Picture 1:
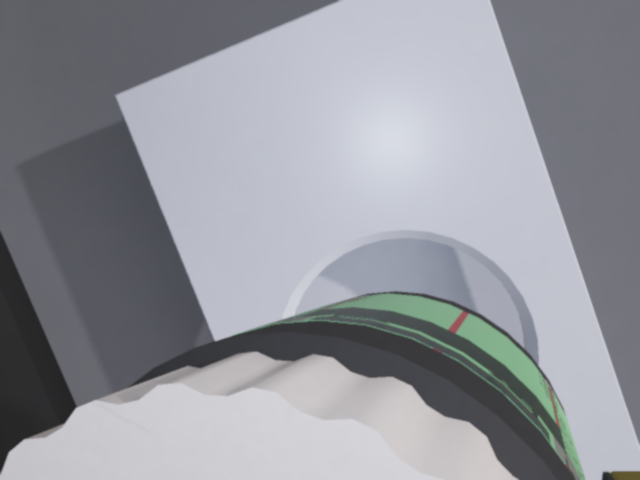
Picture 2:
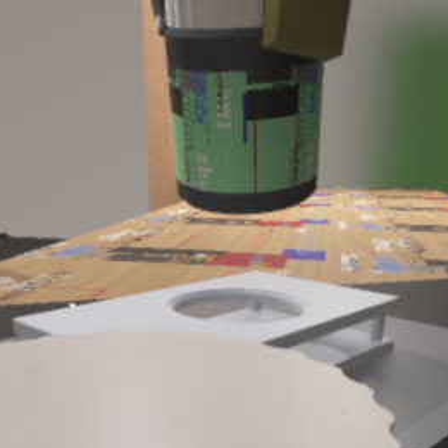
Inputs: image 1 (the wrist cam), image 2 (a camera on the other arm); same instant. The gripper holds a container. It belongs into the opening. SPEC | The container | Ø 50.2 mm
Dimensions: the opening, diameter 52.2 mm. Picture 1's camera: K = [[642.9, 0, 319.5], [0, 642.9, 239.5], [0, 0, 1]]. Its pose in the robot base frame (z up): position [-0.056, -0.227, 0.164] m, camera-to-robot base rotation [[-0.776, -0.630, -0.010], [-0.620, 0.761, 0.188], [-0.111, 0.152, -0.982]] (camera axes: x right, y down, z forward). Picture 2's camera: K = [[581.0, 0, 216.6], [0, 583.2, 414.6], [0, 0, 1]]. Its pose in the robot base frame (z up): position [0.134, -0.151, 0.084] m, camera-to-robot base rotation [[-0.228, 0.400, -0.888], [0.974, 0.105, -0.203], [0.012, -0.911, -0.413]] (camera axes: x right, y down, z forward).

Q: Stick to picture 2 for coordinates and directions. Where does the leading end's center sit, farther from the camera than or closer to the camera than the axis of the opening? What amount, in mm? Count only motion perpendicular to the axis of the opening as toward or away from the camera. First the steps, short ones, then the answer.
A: Picture 2: leading end at (246, 193), opening at (239, 303)
Picture 1: leading end at (401, 452), opening at (404, 358)
Let g be the gap along the axis, d the offset away from picture 2's camera, and s the offset to the right in picture 2
s ≈ 1.6 mm
In picture 2 it looks 39.4 mm out along the axis: 0.97 g + 0.23 d = 39.4
In picture 1 it looks -1.4 mm across the axis (right is positive): 0.84 d - 0.53 s = -1.4
Solving: g = 40.8 mm, d = -0.7 mm
Answer: 0.7 mm closer
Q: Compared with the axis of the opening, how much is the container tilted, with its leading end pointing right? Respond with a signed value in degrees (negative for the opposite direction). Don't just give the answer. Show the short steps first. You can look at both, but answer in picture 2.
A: Leading end at (246, 193)
50 mm back along its center line: (244, 27)
If it were straight, that would be at (252, 29)
The difference has a component of 7.6 px left
At about 3.13 px/mm, that's 7.6 / 3.13 = 2.4 mm
Its tail end leans asin(2.4 / 50) = 3° that way, so its leading end points right
Answer: +3
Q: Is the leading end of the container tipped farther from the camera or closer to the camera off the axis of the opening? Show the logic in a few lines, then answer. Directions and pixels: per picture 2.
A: If it were straight, the container would be seen about 86° from end-on
It's seen about 73° from end-on
Its tail end leans 86 - 73 = 13° closer to the camera, so its leading end points farther from the camera
Answer: farther
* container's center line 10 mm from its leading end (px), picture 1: (389, 475)
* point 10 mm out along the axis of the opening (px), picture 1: (405, 375)
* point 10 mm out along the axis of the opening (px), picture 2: (240, 277)
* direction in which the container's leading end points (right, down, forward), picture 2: [0.05, 0.79, 0.61]
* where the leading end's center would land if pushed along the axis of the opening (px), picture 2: (243, 304)
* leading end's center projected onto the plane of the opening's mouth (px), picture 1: (398, 363)
